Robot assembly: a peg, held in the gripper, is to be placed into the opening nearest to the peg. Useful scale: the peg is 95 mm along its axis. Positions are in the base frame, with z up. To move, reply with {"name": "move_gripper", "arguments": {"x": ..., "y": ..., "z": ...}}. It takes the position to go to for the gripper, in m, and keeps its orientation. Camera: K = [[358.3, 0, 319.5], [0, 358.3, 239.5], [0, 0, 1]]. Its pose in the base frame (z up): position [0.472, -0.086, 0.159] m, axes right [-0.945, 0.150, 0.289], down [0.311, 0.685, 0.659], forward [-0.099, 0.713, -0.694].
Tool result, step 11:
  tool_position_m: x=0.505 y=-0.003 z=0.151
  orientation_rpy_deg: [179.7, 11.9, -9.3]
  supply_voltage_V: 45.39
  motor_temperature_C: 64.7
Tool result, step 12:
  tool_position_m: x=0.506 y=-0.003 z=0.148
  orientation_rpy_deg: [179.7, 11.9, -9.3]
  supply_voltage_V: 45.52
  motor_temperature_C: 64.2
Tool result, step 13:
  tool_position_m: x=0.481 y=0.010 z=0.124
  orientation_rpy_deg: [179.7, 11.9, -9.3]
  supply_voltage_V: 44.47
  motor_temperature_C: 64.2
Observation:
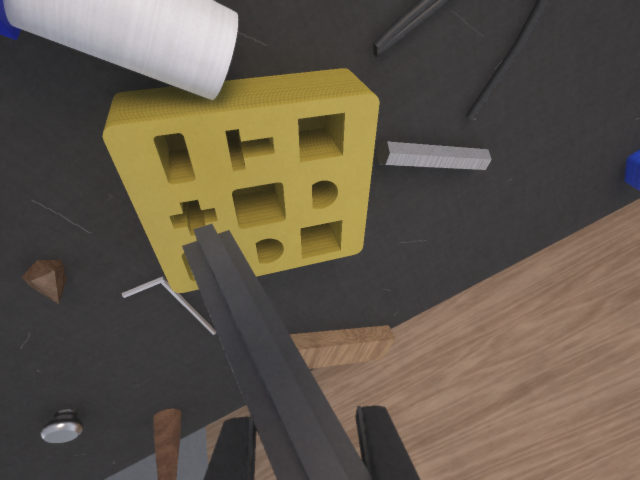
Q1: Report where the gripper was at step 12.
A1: x=0.506 y=-0.003 z=0.148
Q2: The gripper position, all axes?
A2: x=0.481 y=0.010 z=0.124
